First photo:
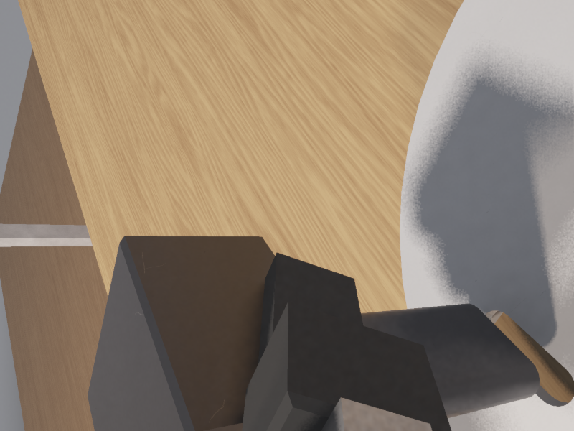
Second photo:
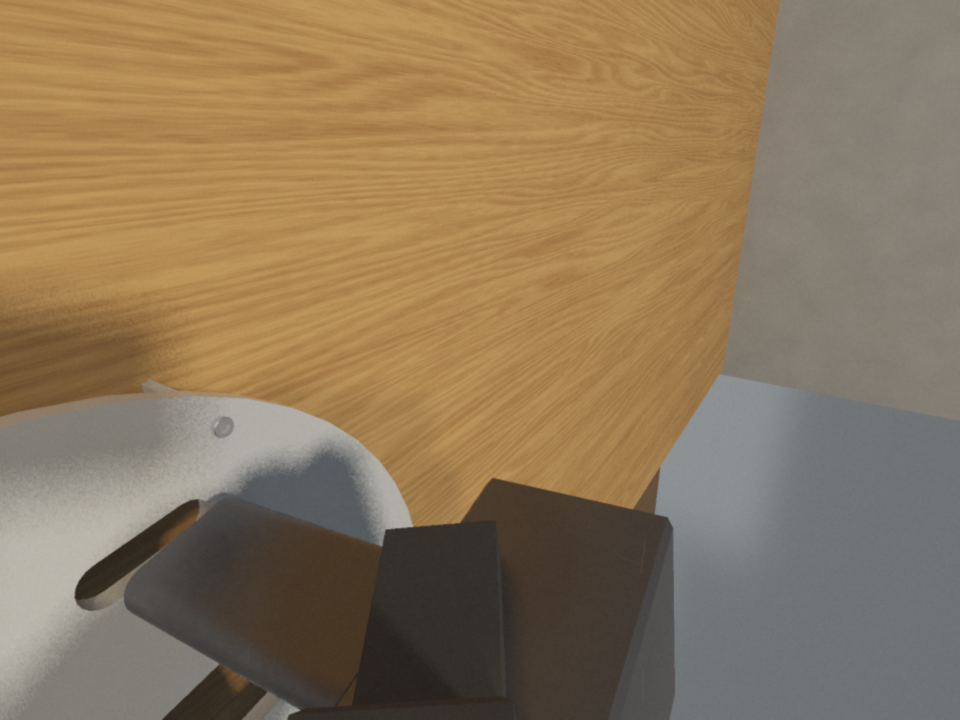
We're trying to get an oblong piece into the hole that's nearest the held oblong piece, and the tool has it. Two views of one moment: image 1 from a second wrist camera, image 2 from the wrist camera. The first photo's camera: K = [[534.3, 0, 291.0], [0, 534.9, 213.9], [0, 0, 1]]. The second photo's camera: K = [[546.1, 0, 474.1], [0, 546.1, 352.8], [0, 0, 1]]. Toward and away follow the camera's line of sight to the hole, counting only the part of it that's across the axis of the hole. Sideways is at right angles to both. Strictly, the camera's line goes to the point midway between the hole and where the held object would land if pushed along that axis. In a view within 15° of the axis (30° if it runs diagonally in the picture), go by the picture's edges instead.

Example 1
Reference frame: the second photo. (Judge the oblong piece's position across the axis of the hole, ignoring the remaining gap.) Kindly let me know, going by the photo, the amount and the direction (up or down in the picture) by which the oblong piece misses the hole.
Up, 5 mm
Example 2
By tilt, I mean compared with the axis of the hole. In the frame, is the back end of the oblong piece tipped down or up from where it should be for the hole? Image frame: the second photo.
up
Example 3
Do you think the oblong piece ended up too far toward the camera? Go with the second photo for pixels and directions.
No
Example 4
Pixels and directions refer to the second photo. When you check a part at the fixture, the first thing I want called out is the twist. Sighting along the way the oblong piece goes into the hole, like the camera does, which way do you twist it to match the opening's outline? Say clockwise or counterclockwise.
clockwise
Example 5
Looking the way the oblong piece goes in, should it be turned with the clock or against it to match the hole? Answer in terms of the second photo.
With it
